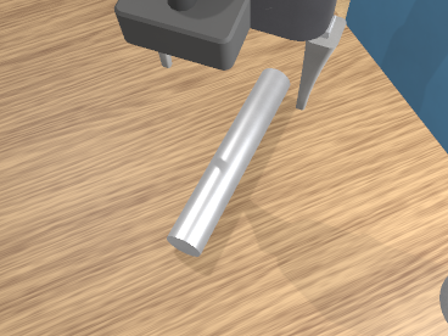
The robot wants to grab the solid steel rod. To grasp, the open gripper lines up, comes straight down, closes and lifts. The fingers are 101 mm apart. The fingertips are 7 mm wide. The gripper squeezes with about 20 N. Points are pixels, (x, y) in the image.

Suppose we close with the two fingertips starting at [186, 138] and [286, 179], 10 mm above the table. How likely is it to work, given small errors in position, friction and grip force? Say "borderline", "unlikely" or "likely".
likely
